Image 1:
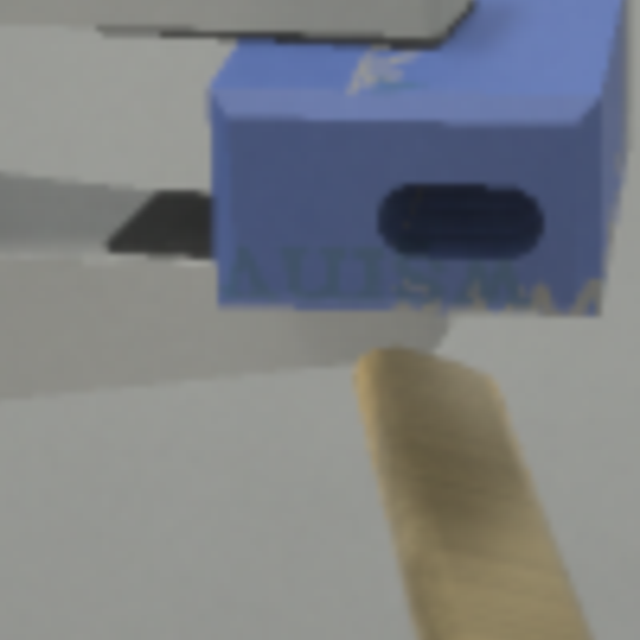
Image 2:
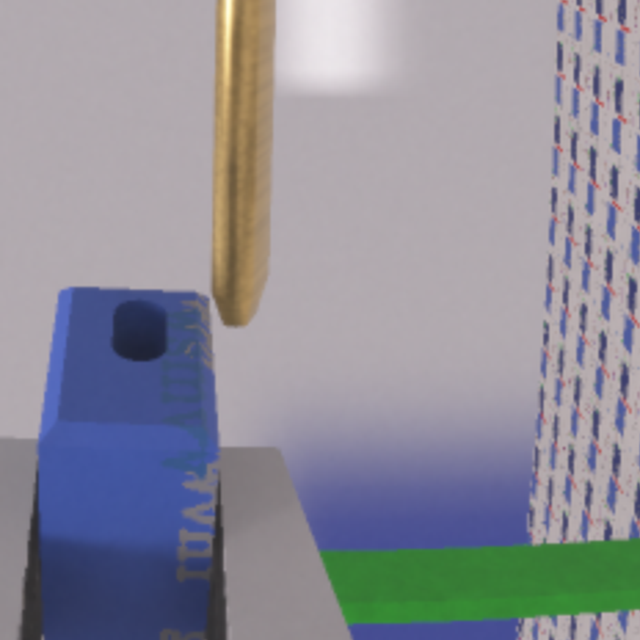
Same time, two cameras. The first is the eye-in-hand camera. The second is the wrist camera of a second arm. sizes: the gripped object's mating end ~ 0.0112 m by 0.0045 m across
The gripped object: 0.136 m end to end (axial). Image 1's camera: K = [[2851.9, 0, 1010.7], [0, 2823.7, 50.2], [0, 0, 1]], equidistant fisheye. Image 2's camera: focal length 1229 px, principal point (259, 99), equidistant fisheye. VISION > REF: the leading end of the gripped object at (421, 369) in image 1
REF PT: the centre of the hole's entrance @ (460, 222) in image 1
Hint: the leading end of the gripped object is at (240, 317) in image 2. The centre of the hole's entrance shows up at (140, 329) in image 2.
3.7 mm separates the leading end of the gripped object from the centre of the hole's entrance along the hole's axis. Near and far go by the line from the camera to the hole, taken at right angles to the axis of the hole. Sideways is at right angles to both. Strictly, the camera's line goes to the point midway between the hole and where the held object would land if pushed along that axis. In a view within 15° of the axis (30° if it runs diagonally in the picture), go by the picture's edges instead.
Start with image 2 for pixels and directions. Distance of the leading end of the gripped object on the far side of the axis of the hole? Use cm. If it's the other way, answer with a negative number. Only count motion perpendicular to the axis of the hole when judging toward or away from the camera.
-0.22
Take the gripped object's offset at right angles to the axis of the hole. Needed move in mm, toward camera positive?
-2.2 mm
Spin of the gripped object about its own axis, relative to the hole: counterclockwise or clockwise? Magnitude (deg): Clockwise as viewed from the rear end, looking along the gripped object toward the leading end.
18 degrees clockwise
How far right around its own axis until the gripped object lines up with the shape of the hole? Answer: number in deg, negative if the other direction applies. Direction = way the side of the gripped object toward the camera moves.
18
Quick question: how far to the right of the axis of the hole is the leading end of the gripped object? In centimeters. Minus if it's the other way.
1.07
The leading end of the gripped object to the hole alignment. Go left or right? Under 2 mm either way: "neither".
Left
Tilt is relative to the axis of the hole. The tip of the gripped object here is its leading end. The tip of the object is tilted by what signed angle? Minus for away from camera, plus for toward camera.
+13°
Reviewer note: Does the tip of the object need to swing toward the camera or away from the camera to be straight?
The tip needs to swing 13° away from the camera.
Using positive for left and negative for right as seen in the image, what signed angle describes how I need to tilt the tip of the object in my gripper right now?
3°
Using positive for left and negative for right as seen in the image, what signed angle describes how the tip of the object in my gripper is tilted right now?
-3°
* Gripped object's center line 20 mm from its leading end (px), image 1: (451, 468)
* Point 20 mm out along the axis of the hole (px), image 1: (428, 318)
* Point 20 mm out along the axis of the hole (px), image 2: (147, 163)
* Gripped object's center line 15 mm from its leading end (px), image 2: (242, 180)
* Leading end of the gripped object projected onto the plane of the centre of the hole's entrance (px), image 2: (237, 346)
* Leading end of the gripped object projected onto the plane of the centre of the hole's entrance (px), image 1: (427, 351)
